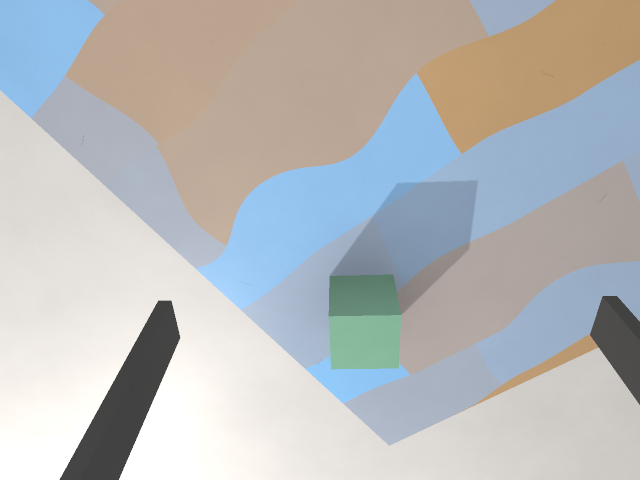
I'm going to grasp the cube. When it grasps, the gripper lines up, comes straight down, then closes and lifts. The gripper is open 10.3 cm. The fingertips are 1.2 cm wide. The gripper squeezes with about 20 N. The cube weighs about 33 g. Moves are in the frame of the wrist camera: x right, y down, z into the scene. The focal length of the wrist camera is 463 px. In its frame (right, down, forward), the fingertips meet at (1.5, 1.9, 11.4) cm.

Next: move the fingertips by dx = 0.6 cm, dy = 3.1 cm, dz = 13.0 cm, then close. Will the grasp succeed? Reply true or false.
true

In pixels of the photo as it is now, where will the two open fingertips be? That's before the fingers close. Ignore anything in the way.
(264, 334) and (459, 333)
